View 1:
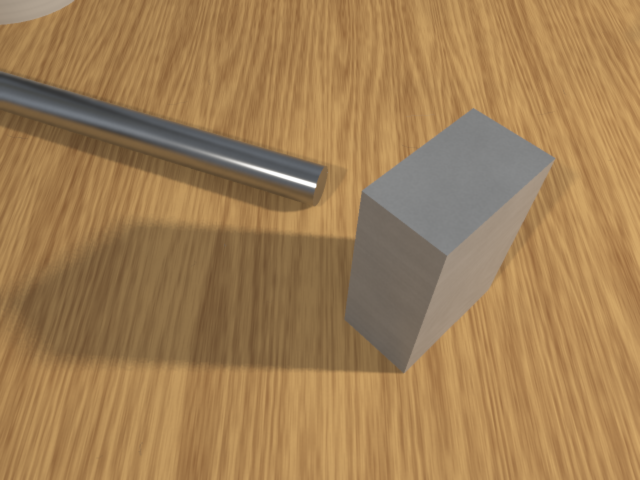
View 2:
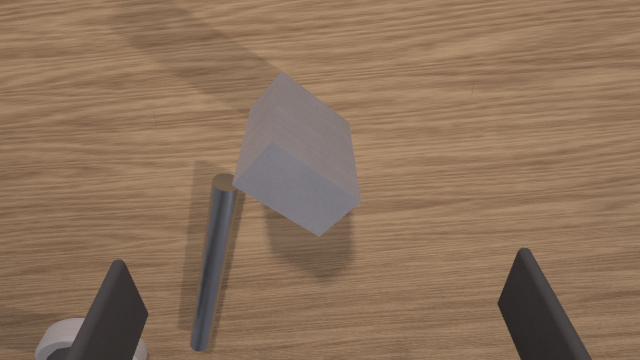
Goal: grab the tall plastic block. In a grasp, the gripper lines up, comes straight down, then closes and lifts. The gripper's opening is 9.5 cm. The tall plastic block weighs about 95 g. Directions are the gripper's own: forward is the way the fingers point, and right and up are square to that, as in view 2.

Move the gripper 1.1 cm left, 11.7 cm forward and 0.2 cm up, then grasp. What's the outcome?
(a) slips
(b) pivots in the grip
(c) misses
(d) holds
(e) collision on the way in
a

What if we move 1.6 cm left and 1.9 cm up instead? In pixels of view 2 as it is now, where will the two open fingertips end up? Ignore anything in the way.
[44, 238] and [455, 226]

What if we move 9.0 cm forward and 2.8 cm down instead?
[219, 169] and [420, 163]

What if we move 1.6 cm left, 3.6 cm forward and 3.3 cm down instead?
[153, 266] and [406, 258]

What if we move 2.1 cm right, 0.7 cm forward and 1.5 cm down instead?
[232, 297] and [555, 288]

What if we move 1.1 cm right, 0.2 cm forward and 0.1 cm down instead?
[184, 280] and [543, 270]

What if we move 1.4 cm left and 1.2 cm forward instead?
[103, 253] and [441, 244]

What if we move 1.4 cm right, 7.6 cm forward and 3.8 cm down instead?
[247, 203] and [453, 197]
